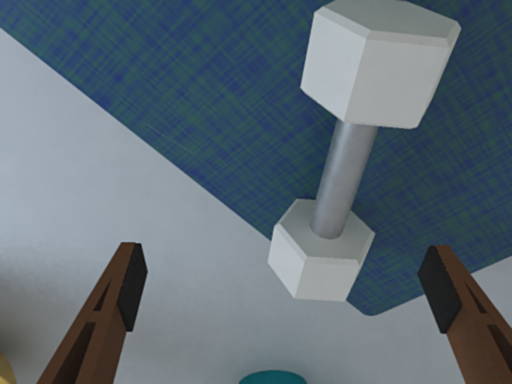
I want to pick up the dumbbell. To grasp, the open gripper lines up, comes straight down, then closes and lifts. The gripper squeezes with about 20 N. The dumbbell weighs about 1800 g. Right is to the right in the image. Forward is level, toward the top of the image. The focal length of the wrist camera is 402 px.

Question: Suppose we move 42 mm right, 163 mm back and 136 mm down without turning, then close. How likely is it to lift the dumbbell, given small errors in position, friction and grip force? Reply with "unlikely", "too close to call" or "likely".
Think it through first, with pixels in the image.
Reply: Open fingertips: (268, 262) and (366, 263)
Their height above the table: 24 mm
Way in: clear.
The fingers overlap it by 40 mm from their tips.
They meet a corner or a slope.
That's too steep for friction to hold.
Answer: unlikely

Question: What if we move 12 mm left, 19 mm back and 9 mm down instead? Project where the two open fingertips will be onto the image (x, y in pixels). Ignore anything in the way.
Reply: (124, 275) and (362, 277)

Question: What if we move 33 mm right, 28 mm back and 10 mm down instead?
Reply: (259, 288) and (484, 290)

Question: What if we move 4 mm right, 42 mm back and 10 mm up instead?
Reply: (172, 365) and (410, 366)

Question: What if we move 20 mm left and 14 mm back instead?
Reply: (88, 287) and (346, 289)
